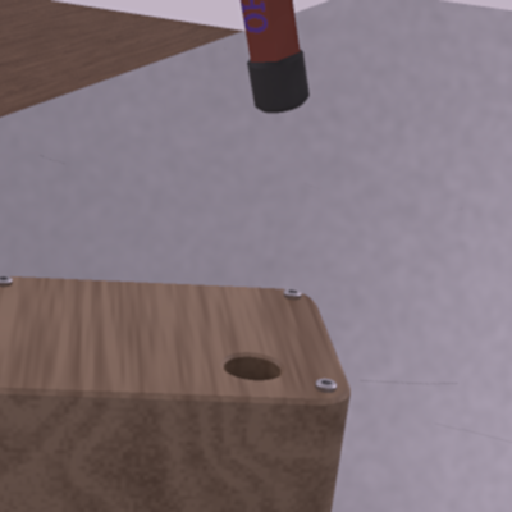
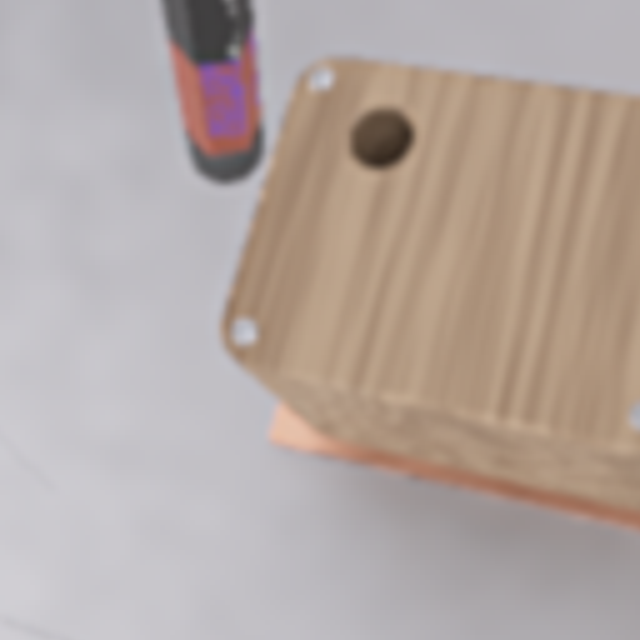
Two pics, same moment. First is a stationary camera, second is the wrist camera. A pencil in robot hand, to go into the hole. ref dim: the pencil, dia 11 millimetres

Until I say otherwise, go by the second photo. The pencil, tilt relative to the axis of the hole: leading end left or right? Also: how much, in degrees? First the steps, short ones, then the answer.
Leading end at [227, 151]
30 mm back along its center line: [214, 54]
If it were straight, that would be at [147, 57]
The difference has a component of 64.0 px right
At about 7.4 px/mm, that's 64.0 / 7.4 = 8.6 mm
Its top leans asin(8.6 / 30) = 17° that way, so its leading end points left
So: 17° left
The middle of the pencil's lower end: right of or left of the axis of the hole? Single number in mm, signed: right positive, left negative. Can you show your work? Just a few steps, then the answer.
Leading end at [227, 151], hole at [380, 136]
Gap along the axis ≈ 45.8 mm
Pushed straight in, it lands at [321, 262]
Its miss has a component of 62.5 px left
Scale that way ≈ 5.8 px/mm
Offset = 62.5 / 5.8 = 10.8 mm
So: -10.8
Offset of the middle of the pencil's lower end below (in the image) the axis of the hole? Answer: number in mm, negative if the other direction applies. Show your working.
Leading end at [227, 151], hole at [380, 136]
Gap along the axis ≈ 45.8 mm
Pushed straight in, it lands at [321, 262]
Its miss has a component of 118.6 px down in the image
Scale that way ≈ 5.56 px/mm
Offset = 118.6 / 5.56 = 21.3 mm
So: +21.3
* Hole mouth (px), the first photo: [252, 366]
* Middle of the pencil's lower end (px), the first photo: [282, 104]
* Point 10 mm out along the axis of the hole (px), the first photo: [257, 319]
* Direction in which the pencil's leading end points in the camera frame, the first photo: [0.20, 0.79, 0.58]
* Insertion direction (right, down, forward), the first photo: [-0.07, 0.86, 0.51]
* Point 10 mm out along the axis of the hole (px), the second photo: [364, 111]
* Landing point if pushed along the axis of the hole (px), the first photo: [258, 319]
